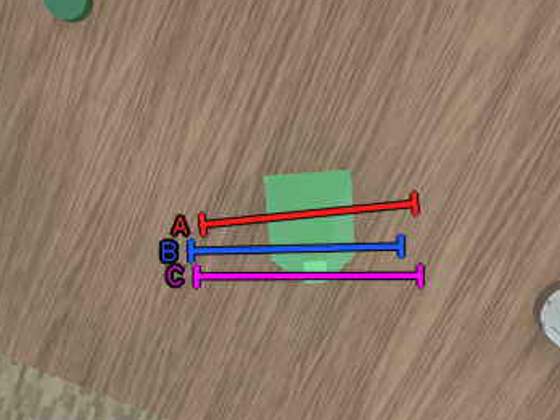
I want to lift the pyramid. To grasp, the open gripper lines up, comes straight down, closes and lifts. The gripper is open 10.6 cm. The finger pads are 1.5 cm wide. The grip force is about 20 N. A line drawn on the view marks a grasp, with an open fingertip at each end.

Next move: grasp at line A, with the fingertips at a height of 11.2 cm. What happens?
The fingers miss it, and close on air.
